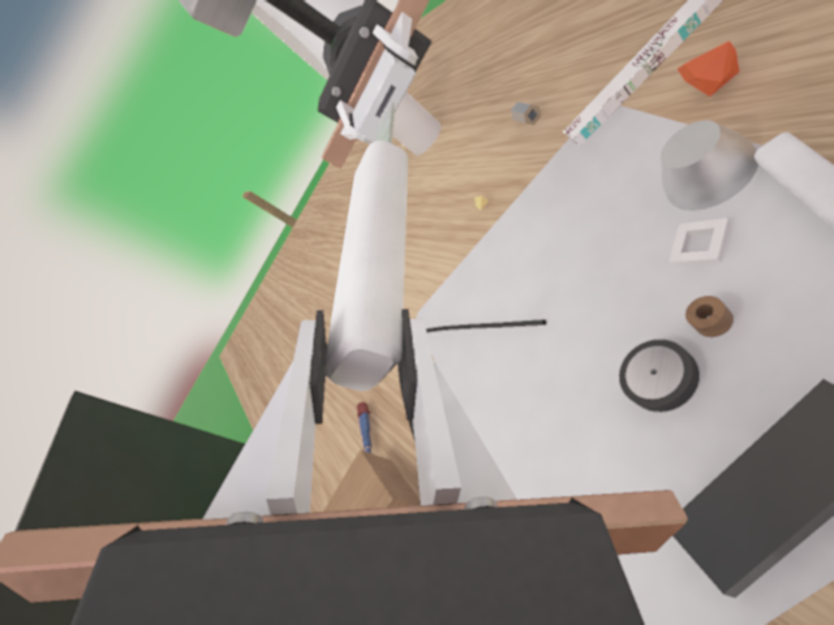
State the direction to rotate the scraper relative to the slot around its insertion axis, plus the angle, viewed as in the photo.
clockwise, 5°
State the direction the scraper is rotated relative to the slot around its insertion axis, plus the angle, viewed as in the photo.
counterclockwise, 5°
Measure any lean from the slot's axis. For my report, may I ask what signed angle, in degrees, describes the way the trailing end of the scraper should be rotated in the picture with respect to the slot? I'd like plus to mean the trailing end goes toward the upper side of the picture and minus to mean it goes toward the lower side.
+14°
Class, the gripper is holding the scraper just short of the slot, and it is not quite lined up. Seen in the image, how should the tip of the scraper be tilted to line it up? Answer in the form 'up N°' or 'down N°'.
down 14°
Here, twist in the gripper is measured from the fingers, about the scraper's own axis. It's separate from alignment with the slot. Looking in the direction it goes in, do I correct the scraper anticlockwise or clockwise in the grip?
anticlockwise
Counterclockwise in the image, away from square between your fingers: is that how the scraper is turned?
No
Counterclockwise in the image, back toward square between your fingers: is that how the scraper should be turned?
Yes
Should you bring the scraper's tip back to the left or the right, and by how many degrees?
The left, 8°
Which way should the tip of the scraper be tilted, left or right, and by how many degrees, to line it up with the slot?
Left, 8 degrees
